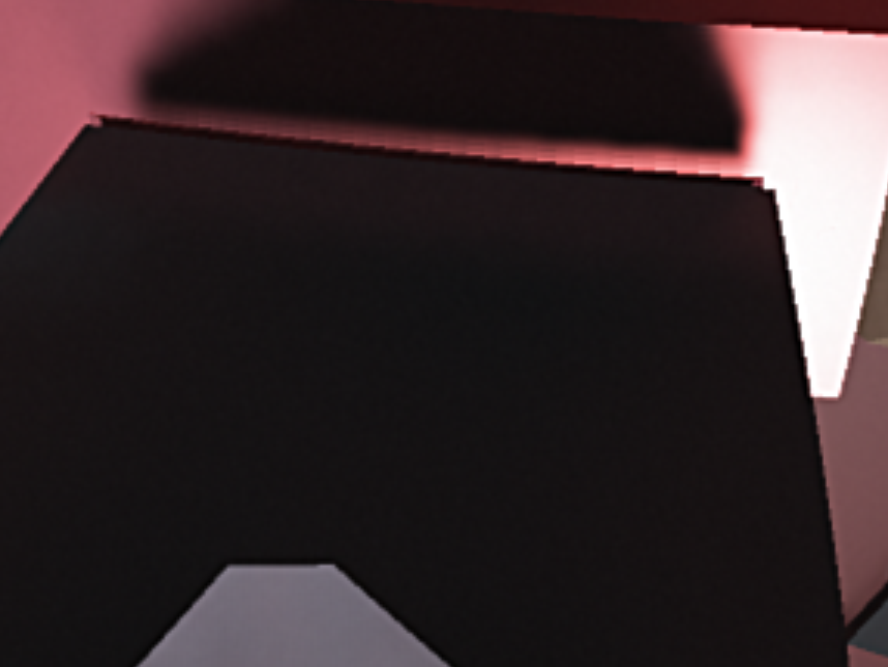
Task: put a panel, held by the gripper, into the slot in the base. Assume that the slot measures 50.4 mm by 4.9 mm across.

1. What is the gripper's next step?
Move the panel 2.8 mm away from the viewer. Then guide it straight in.

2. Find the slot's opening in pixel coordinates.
(415, 186)

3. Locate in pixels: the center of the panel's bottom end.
(420, 187)

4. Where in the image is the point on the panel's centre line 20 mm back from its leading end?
(374, 355)

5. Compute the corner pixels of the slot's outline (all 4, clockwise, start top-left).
(97, 121), (754, 184), (744, 241), (100, 176)

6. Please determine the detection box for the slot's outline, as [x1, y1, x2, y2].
[97, 121, 754, 241]

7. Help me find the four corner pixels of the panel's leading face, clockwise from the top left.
(86, 122), (775, 186), (764, 241), (89, 175)

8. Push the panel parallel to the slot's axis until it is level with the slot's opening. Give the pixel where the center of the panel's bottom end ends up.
(429, 156)
